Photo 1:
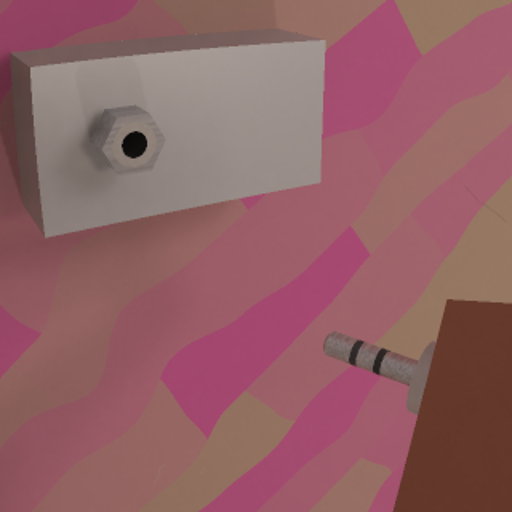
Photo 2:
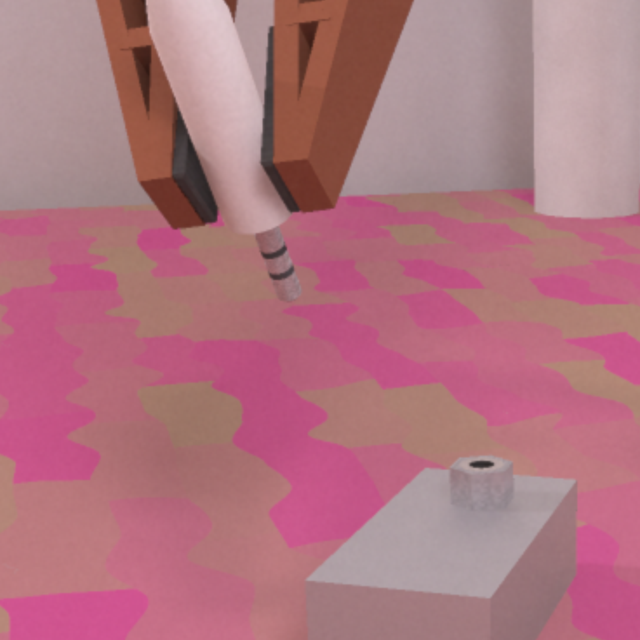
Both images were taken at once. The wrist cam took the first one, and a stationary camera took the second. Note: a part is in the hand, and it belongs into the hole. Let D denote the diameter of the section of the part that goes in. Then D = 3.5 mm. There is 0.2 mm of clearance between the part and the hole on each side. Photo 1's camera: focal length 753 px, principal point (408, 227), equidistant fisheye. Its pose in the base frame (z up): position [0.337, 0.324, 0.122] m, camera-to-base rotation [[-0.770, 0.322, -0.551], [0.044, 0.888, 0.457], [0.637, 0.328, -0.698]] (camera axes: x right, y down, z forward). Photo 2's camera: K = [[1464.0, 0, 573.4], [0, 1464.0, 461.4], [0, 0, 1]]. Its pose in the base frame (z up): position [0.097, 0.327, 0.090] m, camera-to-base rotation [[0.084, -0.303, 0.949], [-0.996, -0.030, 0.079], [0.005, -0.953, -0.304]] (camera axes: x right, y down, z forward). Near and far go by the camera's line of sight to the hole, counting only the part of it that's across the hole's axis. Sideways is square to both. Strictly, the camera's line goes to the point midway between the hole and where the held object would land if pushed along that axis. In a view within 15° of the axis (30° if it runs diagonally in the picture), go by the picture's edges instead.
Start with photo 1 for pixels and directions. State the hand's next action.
Tilt the part's back end 15° toward the bottom of the picture and 22° nearer to the camera, pivoting on its tip. Move the part 5.5 mm toward the top of the picture and 26.9 mm nearer to the camera. Then slide it straight in.
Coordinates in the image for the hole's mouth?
(134, 144)
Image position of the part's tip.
(327, 342)
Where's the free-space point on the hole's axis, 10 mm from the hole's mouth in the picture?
(160, 162)
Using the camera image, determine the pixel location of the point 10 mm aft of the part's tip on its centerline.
(394, 366)
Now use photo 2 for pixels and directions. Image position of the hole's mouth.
(481, 464)
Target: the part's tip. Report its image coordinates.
(290, 296)
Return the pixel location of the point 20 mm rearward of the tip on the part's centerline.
(245, 174)
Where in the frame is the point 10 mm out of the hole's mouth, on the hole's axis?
(480, 401)
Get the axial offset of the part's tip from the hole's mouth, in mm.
27.7
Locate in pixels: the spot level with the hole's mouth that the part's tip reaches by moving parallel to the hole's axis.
(301, 484)
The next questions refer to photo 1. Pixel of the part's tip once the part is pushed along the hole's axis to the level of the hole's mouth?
(232, 266)
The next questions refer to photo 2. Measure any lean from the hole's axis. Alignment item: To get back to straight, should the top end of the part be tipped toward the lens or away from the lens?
The top end should be tipped 24° away from the lens.
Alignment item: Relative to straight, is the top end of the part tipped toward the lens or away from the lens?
The top end is tipped 24° toward the lens.
